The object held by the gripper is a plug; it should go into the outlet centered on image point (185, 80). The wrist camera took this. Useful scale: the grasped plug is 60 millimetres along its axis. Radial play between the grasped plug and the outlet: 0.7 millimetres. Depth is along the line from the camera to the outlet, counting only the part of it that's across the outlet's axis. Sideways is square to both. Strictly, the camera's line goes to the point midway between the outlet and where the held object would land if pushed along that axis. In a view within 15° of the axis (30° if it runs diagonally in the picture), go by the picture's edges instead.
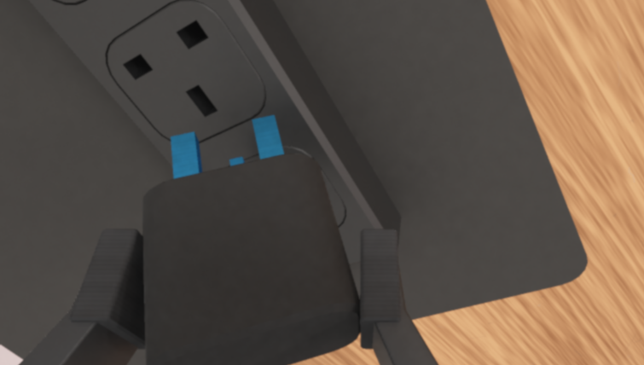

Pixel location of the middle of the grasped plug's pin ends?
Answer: (233, 149)
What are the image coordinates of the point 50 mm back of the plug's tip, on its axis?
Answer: (260, 309)
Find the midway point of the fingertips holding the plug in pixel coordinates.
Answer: (258, 250)
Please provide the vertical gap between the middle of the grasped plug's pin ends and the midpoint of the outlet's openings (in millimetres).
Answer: 9.4 mm
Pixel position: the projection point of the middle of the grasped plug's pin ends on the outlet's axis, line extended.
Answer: (170, 93)
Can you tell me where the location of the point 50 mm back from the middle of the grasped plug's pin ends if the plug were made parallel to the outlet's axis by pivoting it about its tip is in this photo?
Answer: (143, 276)
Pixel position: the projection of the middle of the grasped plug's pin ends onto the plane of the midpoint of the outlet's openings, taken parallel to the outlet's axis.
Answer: (244, 134)
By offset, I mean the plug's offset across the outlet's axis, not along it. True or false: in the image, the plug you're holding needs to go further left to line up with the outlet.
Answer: True
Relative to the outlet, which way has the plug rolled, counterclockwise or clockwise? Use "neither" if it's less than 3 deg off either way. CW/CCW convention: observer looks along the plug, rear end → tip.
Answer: clockwise
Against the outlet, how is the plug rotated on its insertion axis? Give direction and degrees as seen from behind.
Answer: Clockwise 27°
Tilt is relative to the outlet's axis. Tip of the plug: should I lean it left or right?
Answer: Right.
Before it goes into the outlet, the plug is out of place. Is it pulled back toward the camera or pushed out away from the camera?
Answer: Pushed out
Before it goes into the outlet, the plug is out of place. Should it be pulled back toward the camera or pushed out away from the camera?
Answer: Pulled back
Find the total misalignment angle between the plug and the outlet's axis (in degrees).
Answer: 32 deg
